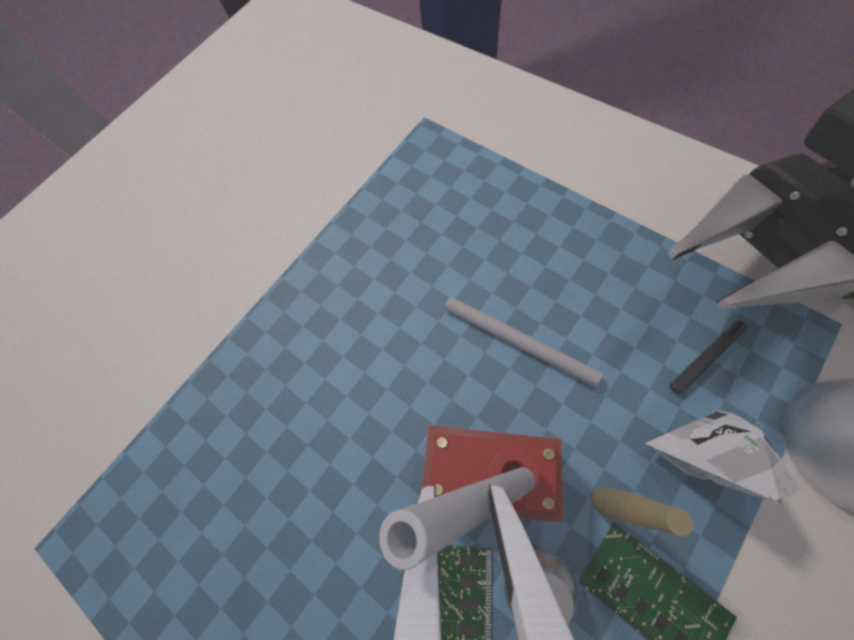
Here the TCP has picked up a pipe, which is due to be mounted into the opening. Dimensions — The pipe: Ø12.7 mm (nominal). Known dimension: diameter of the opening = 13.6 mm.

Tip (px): (523, 480)
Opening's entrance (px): (514, 474)
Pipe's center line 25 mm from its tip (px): (513, 485)
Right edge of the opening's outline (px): (526, 474)
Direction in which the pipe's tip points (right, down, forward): [0.42, 0.26, 0.87]
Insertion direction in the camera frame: [0.09, 0.34, 0.94]
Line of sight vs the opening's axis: 7 degrees
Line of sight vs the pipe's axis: 13 degrees

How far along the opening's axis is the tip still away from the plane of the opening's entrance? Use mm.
Hard to tell when looking along the axis: probably 0 to 15 mm. A side view would settle it.
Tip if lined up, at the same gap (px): (516, 475)
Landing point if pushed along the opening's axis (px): (521, 479)

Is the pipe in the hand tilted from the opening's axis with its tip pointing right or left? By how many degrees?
20 degrees right

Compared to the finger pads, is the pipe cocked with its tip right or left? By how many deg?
26 degrees right

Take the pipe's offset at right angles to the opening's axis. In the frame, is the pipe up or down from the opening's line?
It's down from the line in the frame.

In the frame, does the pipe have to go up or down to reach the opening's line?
It has to go up in the frame.

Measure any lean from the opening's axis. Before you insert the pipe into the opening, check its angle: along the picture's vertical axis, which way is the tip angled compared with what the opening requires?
Up

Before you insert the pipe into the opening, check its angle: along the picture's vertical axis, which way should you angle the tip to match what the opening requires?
Down
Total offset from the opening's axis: 4.2 mm
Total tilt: 20 degrees
